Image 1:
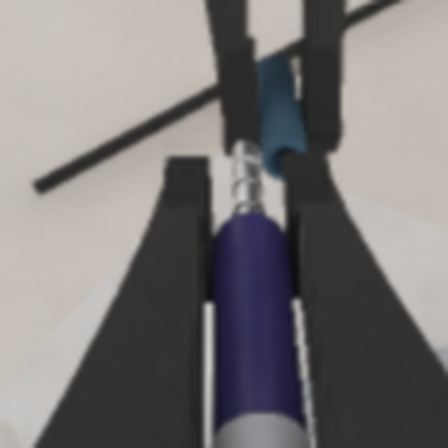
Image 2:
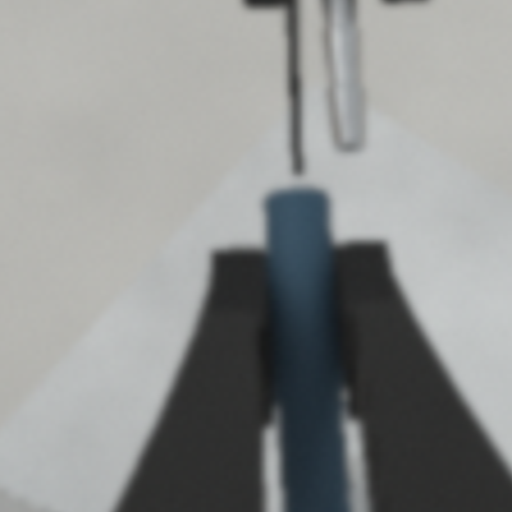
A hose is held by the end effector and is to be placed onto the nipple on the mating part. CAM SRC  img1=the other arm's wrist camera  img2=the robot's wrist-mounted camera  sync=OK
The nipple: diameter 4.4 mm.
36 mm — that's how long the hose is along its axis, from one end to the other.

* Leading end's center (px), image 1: [285, 161]
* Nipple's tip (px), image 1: [245, 150]
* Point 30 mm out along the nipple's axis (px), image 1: [241, 73]
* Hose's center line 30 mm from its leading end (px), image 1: [276, 85]
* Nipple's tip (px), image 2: [349, 148]
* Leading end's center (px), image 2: [296, 195]
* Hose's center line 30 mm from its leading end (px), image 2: [314, 479]
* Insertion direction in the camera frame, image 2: [-0.08, -0.98, 0.19]
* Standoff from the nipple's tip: 3.8 mm
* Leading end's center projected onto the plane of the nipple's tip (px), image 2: [294, 161]
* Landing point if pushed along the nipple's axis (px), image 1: [286, 172]
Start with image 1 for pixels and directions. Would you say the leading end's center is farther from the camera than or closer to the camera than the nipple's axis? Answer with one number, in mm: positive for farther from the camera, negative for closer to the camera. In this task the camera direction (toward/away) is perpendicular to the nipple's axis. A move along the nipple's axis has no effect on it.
+4.1
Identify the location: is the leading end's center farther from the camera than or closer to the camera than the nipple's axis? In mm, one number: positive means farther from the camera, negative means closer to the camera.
+4.1
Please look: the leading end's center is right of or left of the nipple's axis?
Right
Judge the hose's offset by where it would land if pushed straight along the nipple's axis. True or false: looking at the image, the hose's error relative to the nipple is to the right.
True
